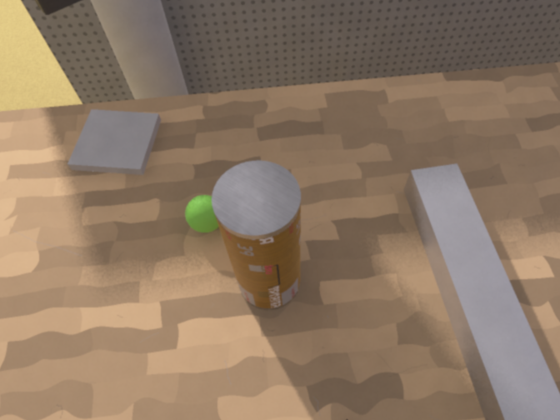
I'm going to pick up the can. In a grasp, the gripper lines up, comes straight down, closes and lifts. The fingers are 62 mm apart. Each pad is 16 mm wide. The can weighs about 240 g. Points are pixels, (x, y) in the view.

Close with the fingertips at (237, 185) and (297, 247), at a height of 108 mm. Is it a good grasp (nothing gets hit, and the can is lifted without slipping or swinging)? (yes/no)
yes
